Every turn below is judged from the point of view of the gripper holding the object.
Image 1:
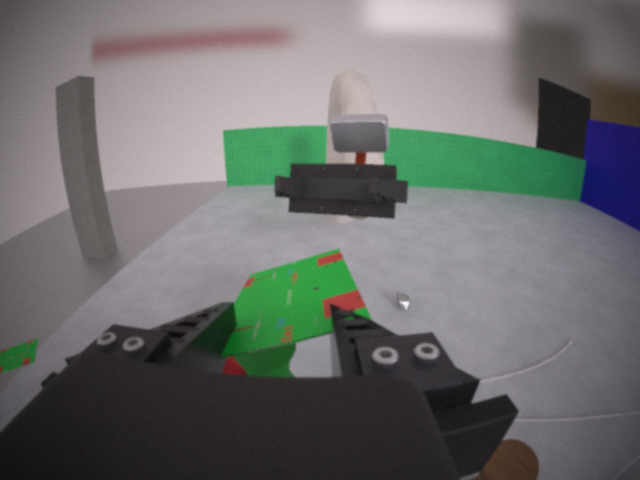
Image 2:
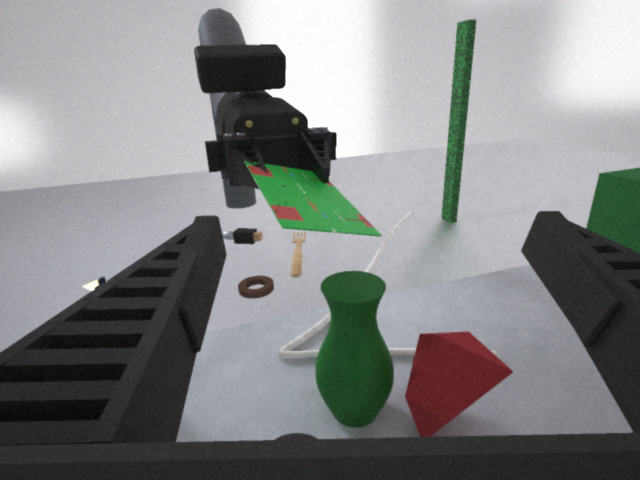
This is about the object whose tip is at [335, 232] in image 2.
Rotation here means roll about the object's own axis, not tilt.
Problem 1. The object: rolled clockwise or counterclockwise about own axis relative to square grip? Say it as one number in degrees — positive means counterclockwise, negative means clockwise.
15.7

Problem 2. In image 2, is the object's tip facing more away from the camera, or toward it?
Toward
